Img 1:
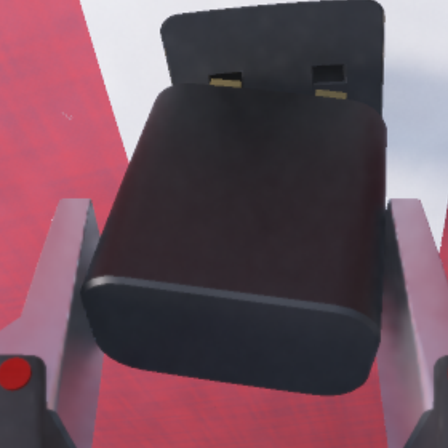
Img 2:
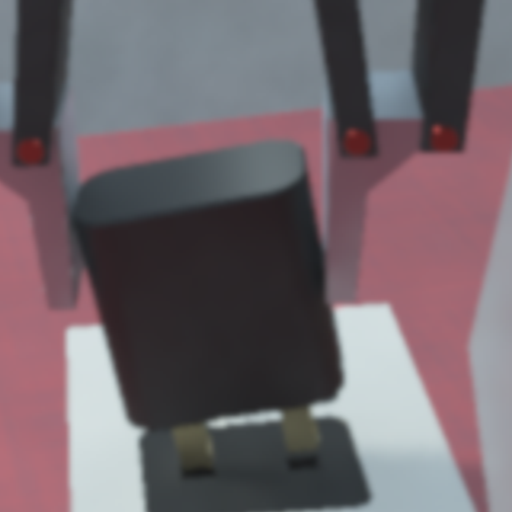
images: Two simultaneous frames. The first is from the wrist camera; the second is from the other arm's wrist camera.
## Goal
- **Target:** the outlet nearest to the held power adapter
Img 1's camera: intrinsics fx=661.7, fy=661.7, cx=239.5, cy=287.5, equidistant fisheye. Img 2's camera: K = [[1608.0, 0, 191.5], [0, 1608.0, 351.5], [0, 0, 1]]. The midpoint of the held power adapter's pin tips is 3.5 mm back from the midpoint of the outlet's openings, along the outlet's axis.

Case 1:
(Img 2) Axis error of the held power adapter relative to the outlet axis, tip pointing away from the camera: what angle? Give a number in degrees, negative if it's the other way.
1.1
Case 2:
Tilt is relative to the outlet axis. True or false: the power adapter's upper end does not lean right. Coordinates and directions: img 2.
true
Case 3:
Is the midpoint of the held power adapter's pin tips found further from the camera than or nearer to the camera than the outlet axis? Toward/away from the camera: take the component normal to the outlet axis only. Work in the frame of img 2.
nearer
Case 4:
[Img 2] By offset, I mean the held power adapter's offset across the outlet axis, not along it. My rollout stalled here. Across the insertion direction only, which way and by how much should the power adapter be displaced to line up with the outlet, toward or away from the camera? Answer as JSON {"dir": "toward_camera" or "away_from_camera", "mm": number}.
{"dir": "away_from_camera", "mm": 1}
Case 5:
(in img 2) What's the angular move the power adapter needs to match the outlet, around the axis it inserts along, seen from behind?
6.6 degrees counterclockwise
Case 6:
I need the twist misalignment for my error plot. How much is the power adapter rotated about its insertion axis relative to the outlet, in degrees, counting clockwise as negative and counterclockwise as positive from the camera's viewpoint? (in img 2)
-6.6°
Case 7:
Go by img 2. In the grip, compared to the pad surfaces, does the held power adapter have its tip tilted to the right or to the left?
right
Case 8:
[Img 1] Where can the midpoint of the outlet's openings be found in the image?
[277, 78]
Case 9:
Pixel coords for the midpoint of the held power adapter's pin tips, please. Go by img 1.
[278, 91]
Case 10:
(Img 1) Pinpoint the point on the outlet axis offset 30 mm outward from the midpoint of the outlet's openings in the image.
[284, 172]
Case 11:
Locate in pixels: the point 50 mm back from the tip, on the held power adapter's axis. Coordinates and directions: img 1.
[240, 278]
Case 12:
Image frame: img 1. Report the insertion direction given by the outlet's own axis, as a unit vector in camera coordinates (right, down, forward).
[0.00, -0.80, 0.61]
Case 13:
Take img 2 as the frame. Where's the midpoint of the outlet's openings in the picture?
[251, 466]
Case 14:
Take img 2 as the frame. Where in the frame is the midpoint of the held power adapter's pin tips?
[250, 454]
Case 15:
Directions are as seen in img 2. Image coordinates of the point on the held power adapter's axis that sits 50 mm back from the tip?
[201, 238]
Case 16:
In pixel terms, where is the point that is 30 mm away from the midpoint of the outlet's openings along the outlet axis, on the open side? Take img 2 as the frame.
[246, 338]
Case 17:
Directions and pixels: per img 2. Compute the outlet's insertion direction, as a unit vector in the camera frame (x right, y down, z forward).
[0.05, 0.88, 0.47]
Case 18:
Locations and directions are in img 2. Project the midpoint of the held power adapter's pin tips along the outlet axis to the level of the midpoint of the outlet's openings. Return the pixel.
[251, 469]
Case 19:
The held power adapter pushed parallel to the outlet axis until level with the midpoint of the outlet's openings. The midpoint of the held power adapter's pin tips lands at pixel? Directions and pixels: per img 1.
[277, 81]
